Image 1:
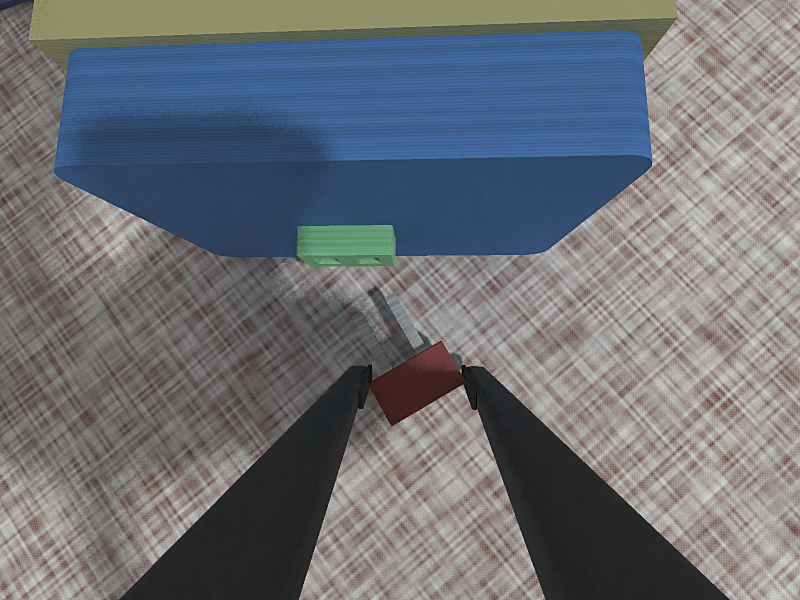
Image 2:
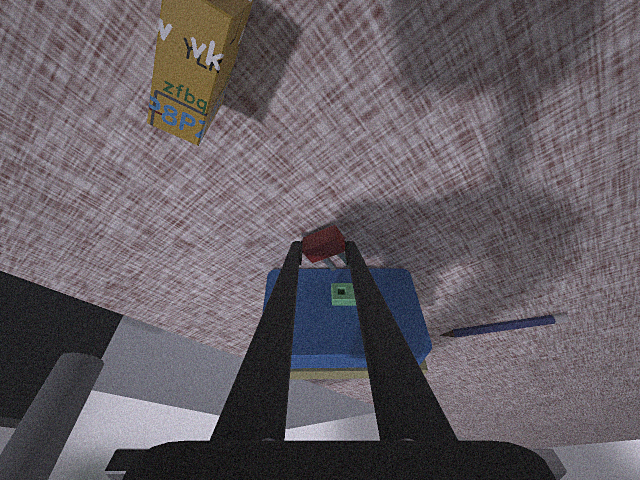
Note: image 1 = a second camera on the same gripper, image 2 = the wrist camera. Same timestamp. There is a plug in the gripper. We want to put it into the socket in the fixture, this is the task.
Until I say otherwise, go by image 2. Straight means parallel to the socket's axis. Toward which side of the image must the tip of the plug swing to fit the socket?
Left
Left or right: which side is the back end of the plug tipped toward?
Left
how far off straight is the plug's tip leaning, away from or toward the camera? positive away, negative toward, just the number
+7°
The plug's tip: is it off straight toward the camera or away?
Away, by 7°.
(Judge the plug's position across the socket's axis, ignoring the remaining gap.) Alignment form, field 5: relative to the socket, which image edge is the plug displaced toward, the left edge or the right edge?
Left edge
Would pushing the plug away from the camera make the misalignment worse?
Yes
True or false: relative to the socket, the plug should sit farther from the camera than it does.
False
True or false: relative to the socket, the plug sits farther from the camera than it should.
True
